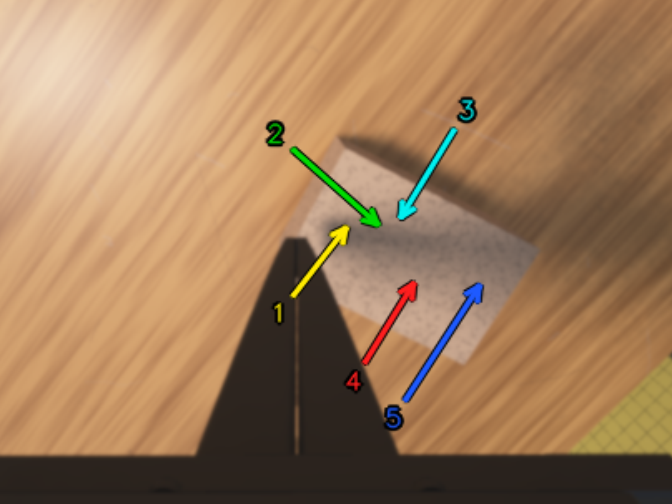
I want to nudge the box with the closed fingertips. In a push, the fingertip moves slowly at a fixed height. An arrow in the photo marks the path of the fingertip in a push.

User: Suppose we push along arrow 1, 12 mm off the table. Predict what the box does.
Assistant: It slides, and turns clockwise by about 25° (seen from above).
